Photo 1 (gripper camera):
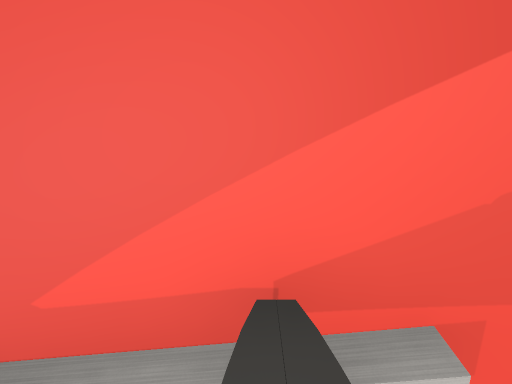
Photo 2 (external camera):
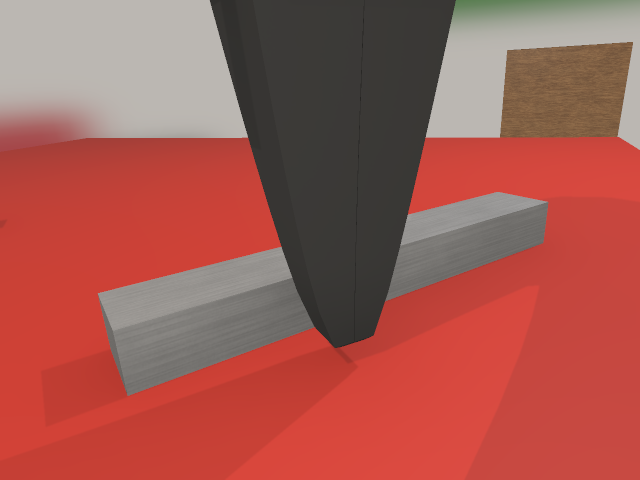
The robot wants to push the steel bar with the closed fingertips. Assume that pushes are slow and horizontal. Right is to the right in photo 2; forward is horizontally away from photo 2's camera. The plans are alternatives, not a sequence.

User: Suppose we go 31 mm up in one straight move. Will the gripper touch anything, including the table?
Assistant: No.

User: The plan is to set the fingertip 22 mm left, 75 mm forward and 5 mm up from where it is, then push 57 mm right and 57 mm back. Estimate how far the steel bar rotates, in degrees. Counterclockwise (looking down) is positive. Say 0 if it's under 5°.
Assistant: 29

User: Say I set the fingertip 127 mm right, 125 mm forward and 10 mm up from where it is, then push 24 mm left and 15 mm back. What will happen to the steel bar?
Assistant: It slides along with almost no turn.

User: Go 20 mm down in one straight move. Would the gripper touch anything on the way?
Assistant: Yes.

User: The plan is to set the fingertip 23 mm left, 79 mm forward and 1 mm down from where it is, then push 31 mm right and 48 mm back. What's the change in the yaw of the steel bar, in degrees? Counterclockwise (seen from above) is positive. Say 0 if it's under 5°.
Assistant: 21

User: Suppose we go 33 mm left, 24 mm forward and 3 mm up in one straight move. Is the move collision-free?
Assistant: No.

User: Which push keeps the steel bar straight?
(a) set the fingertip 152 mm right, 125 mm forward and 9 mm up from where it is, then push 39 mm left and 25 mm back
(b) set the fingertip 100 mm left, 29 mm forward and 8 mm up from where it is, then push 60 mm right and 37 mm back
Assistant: (a)

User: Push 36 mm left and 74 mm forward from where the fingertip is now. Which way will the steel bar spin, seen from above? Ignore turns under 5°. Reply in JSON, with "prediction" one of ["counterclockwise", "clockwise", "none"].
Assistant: {"prediction": "clockwise"}

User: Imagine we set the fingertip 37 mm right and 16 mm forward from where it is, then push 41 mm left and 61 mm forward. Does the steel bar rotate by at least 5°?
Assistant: Yes

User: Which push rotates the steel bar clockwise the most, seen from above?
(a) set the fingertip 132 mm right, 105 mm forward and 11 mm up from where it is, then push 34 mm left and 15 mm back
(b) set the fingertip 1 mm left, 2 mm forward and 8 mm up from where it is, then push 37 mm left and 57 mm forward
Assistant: (b)
